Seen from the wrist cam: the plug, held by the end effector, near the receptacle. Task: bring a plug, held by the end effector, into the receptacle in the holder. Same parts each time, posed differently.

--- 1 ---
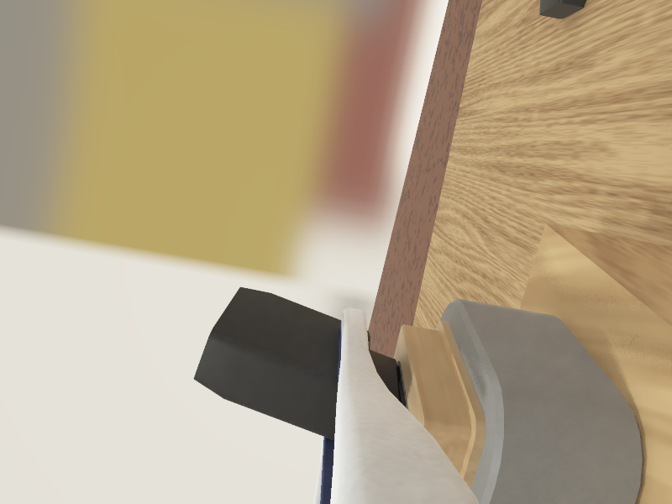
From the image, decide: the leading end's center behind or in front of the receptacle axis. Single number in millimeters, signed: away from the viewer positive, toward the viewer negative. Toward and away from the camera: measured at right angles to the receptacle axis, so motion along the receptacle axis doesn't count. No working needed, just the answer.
2.8
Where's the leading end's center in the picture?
(392, 395)
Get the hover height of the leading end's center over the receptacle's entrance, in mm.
1.2 mm

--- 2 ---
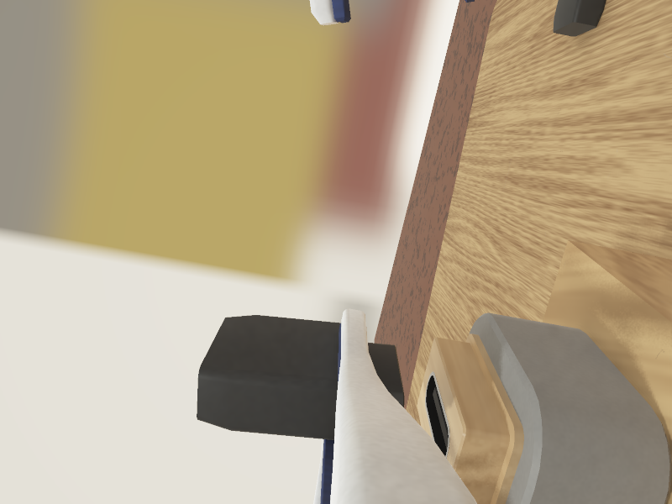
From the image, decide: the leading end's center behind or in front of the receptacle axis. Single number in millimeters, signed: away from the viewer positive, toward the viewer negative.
-5.0
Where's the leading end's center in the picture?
(397, 381)
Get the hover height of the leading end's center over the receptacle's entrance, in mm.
9.3 mm
